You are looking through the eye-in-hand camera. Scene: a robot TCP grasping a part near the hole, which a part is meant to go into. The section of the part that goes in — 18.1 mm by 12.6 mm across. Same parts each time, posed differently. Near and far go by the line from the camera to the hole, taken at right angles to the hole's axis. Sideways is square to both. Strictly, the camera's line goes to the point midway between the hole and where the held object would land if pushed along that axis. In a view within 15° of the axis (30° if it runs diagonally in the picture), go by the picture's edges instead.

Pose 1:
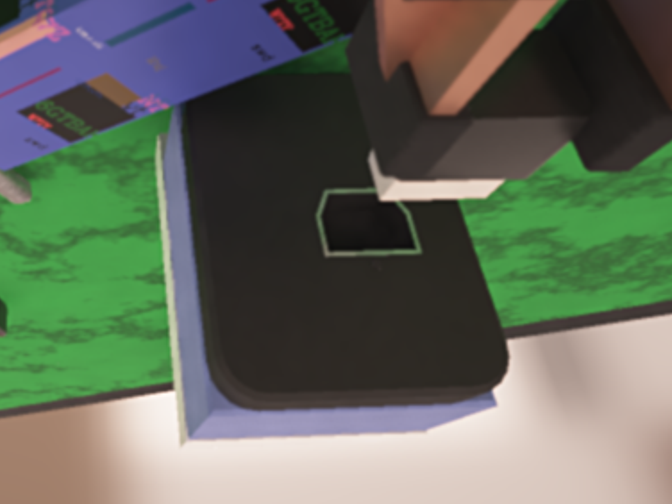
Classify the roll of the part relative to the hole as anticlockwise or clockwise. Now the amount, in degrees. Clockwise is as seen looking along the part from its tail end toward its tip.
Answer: 0°
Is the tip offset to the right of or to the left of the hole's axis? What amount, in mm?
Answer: 0 mm

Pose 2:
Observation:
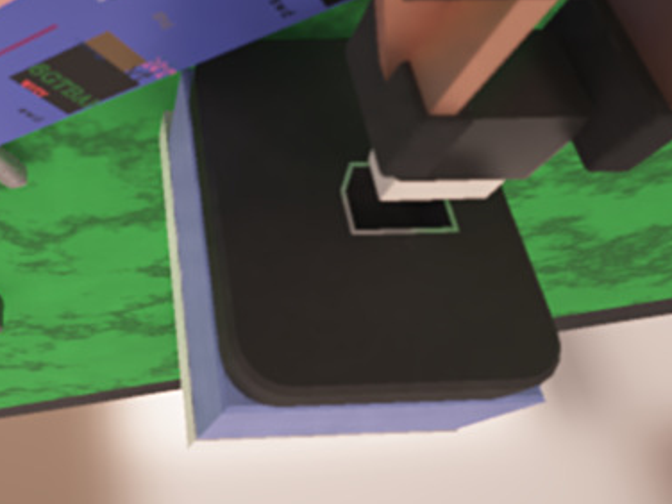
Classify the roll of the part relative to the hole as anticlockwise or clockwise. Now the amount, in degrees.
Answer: 0°
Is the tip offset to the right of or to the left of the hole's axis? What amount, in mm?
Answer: 0 mm

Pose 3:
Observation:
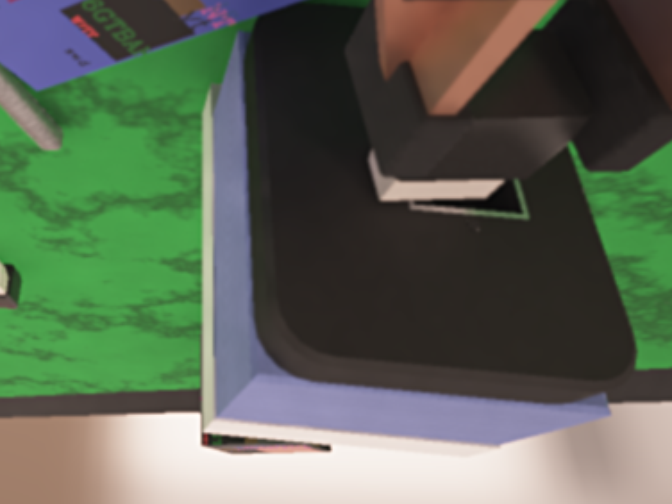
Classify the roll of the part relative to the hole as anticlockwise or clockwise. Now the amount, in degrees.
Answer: 7° anticlockwise
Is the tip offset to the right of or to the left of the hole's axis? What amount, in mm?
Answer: 6 mm left

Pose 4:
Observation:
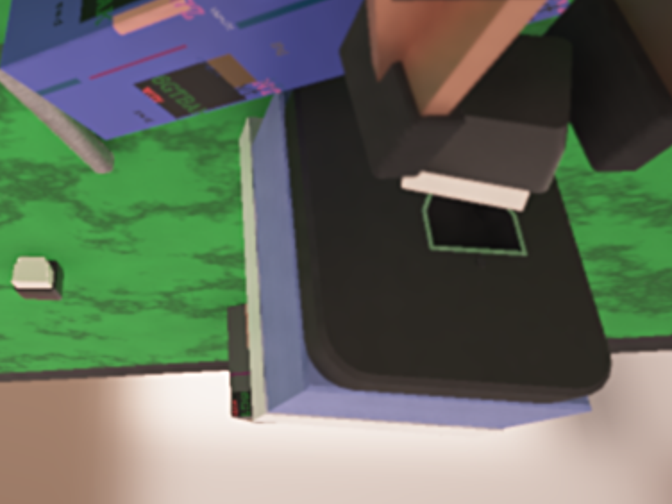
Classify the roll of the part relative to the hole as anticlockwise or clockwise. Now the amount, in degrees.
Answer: 17° clockwise

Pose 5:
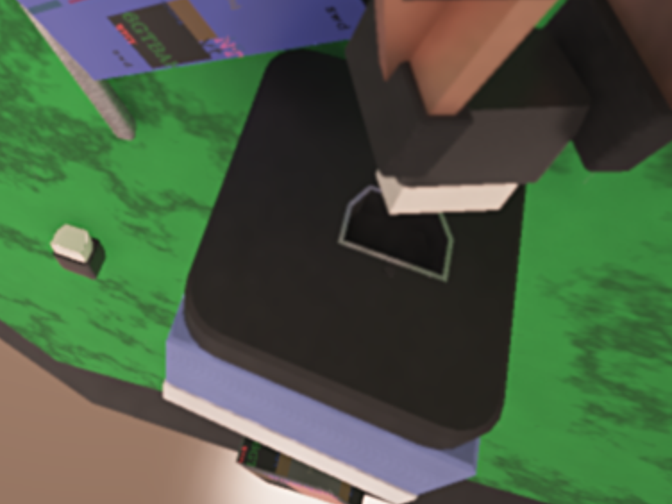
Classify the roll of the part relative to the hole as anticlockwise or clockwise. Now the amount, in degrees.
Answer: 26° anticlockwise
